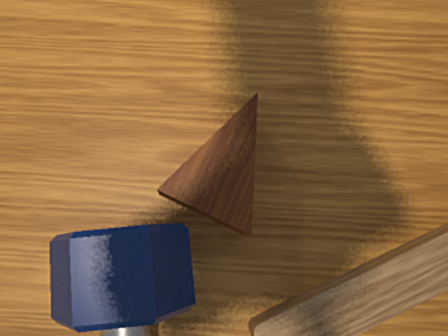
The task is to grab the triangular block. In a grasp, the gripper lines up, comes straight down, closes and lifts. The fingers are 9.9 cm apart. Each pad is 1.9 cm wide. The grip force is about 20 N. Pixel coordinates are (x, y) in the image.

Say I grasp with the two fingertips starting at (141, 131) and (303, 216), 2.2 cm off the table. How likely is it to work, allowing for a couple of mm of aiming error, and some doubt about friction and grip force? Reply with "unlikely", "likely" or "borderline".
likely
